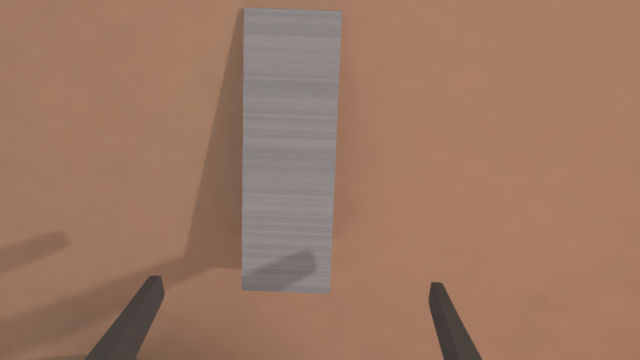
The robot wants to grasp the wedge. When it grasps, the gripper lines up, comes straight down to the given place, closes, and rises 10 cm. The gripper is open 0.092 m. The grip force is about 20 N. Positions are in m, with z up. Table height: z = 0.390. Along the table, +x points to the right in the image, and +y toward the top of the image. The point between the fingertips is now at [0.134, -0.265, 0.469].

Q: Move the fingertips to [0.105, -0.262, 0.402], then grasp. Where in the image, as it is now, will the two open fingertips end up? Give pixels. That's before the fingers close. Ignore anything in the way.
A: [155, 186] and [341, 189]

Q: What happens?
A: It's held firmly, and lifts cleanly.
